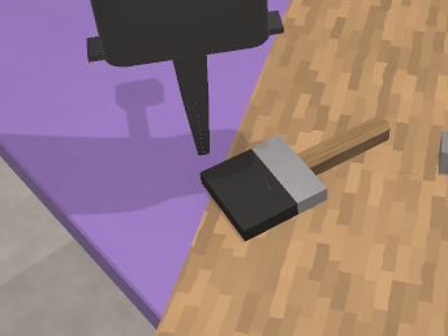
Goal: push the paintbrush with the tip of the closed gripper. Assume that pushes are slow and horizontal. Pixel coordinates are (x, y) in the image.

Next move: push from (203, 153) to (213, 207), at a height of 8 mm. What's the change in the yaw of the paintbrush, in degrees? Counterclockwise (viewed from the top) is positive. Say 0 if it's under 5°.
25
